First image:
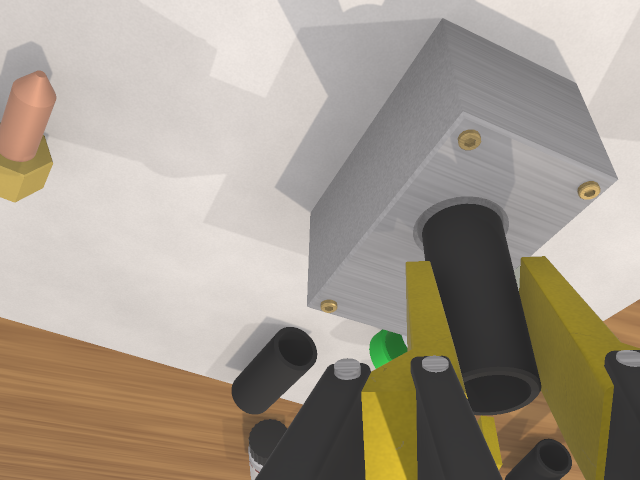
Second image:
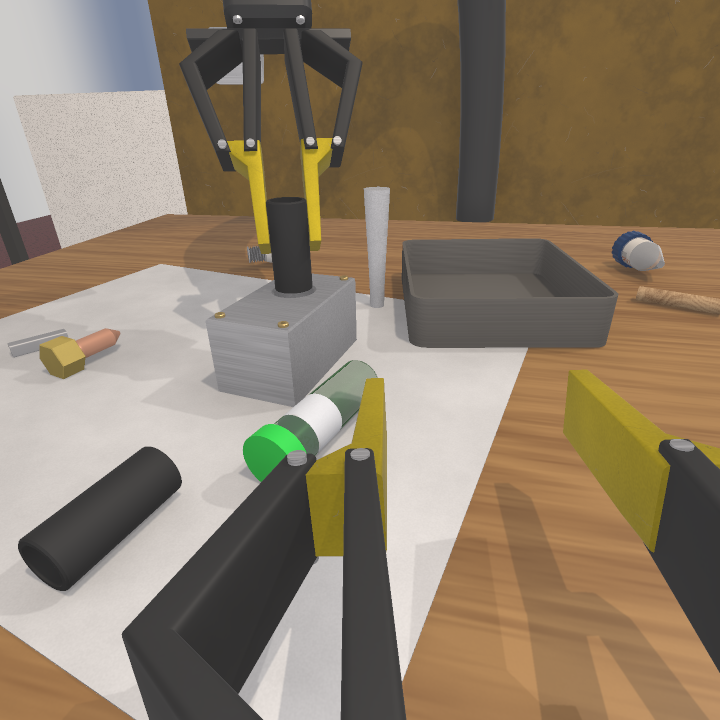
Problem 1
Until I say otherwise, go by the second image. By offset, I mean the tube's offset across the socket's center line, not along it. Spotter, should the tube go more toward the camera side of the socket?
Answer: Yes
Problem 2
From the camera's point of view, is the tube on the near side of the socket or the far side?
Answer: The far side.
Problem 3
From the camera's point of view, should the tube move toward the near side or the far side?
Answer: Toward the near side.
